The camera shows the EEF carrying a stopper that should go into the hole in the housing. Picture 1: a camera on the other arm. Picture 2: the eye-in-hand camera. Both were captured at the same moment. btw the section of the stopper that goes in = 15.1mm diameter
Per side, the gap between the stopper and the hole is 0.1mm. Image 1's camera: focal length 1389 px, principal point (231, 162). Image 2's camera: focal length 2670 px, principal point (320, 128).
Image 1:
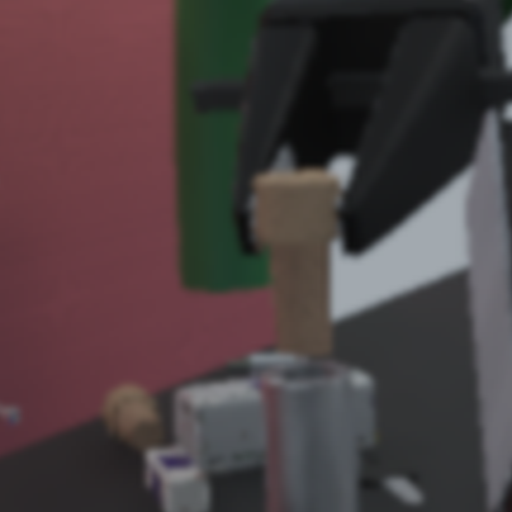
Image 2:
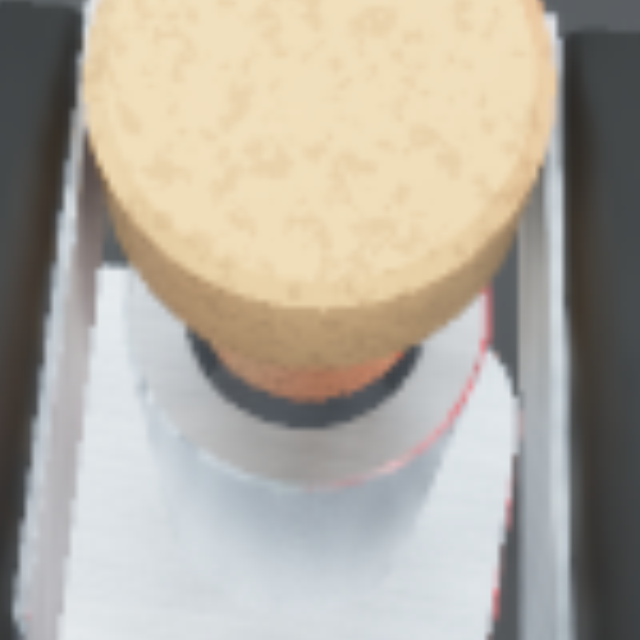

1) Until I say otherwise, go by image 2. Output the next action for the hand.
It's lined up and straight, so slide it straight in.
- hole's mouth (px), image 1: (306, 372)
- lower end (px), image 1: (305, 350)
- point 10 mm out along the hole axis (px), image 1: (304, 332)
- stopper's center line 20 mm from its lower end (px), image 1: (301, 270)
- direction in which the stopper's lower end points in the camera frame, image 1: [0.05, 1.00, 0.08]
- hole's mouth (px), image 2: (306, 306)
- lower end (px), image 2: (309, 286)
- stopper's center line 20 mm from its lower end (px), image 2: (313, 203)
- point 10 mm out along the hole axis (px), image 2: (309, 269)
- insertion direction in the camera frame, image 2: [-0.02, 0.28, 0.96]
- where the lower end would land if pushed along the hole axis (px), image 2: (307, 306)
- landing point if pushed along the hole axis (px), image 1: (306, 372)
